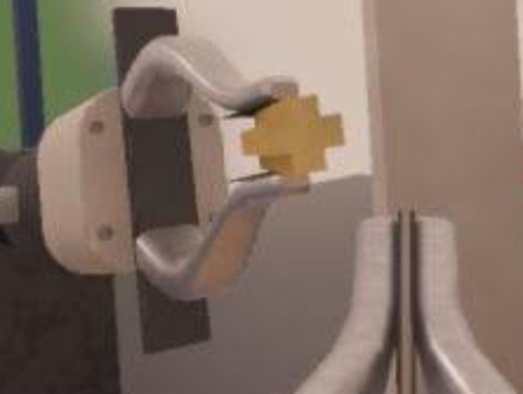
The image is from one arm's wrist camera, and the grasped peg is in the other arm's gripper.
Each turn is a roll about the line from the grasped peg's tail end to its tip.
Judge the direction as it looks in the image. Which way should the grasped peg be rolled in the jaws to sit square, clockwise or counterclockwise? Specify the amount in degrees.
Clockwise, 1°
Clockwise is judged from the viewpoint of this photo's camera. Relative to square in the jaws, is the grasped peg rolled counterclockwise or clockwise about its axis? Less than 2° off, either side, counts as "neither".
neither
